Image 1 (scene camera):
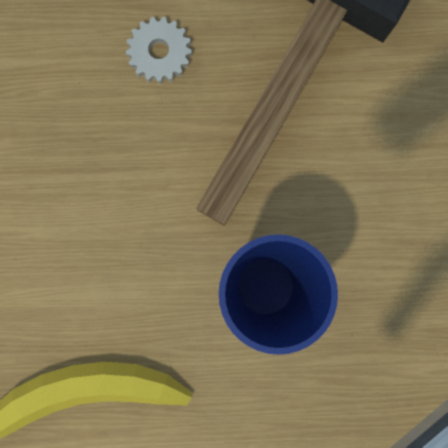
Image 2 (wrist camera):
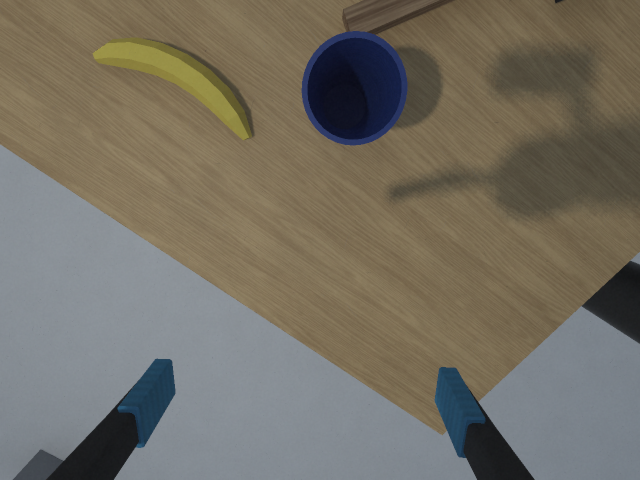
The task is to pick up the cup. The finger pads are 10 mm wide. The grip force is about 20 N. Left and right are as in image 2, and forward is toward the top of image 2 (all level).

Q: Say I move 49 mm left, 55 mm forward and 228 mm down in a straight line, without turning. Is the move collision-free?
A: Yes.
